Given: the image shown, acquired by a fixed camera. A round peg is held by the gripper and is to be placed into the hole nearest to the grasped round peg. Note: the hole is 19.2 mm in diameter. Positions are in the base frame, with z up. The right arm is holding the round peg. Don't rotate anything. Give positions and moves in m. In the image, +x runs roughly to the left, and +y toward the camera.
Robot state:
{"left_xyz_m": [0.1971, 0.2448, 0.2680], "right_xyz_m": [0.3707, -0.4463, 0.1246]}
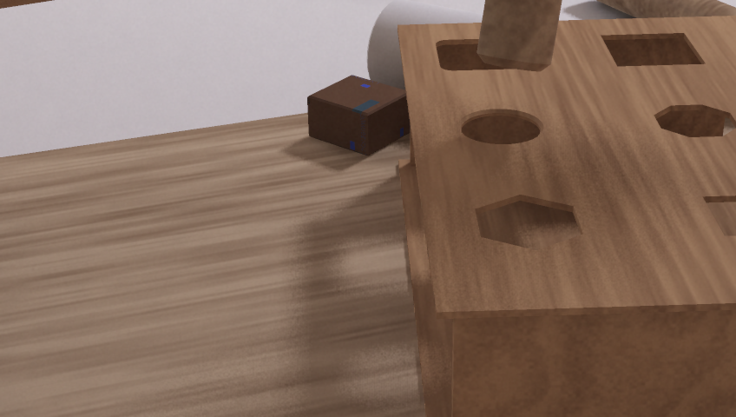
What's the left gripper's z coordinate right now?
0.2680
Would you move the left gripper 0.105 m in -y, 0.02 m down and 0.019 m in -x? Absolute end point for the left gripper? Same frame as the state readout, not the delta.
[0.1781, 0.1398, 0.2480]
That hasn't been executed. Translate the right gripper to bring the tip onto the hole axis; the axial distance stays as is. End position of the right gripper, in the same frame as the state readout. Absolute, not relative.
[0.3730, -0.4462, 0.1246]
